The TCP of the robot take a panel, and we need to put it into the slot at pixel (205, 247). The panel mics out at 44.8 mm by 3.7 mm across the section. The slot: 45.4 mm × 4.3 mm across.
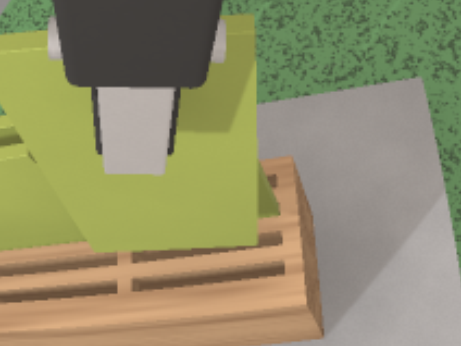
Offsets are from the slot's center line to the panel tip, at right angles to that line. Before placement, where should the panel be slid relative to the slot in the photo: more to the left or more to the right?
It should be slid more to the right.
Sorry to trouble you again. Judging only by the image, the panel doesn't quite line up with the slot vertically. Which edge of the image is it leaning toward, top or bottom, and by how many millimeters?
Bottom, 2.5 mm
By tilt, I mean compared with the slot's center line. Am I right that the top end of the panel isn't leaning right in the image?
No
